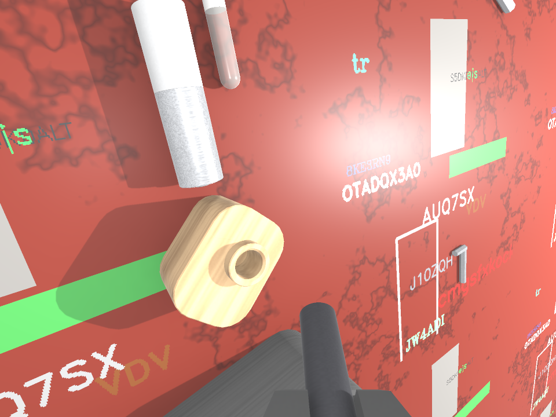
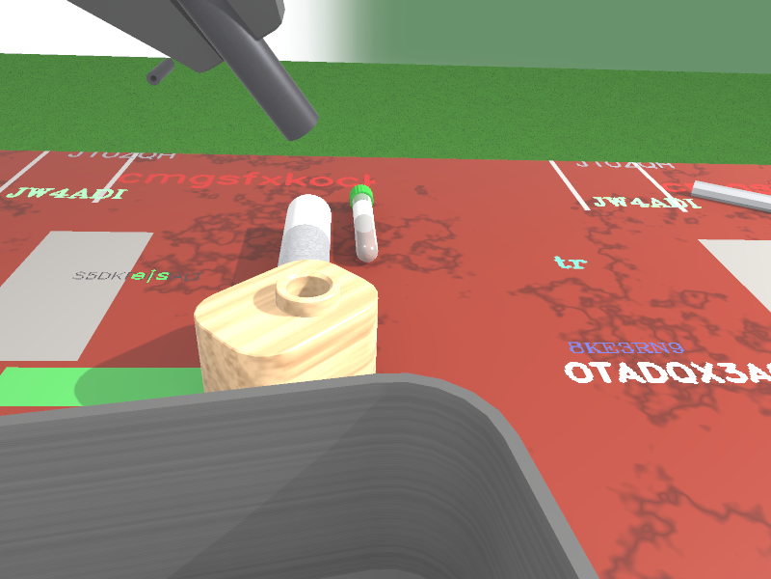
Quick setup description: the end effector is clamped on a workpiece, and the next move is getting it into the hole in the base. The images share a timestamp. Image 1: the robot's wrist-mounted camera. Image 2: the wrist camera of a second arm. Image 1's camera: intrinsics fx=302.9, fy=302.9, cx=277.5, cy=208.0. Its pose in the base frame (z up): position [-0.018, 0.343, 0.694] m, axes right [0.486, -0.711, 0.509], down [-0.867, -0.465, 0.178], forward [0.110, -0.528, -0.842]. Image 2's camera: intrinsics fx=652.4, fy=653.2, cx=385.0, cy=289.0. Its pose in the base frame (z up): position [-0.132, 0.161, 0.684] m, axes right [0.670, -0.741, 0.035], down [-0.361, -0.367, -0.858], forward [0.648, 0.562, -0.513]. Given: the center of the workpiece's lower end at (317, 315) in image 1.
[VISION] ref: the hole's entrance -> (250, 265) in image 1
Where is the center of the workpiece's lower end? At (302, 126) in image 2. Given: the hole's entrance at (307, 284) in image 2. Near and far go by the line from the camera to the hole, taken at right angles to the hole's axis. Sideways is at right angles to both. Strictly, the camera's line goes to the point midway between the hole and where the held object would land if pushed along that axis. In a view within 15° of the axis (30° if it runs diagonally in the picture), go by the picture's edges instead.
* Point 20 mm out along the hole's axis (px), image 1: (275, 285)
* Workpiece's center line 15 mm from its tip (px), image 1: (324, 367)
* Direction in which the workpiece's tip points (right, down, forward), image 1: [0.00, -0.49, 0.87]
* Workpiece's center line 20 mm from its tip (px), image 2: (250, 58)
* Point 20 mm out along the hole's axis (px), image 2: (305, 217)
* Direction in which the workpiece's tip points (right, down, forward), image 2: [0.49, 0.61, 0.62]
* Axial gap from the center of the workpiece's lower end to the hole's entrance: 43.2 mm
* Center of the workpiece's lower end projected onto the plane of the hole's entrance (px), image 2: (306, 281)
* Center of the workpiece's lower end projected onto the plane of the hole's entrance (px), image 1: (249, 262)
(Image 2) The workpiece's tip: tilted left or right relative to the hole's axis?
Right
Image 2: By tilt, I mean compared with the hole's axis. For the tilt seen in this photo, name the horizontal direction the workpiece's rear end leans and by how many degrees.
Left, 33.1°
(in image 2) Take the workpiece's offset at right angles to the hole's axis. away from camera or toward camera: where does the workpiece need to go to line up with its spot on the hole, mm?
toward camera, 1.4 mm
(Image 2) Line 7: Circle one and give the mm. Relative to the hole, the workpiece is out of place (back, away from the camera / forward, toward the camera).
Back, away from the camera, 1.4 mm
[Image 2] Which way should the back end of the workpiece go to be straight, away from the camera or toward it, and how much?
Away from the camera, 11.1 degrees.
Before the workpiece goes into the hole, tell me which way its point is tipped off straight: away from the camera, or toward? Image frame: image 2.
Away
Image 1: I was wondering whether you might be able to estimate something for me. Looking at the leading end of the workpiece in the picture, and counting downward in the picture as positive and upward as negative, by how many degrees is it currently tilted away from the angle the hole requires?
-33.4°
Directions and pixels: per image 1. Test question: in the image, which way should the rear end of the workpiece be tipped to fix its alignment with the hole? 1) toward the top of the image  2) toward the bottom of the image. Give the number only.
1
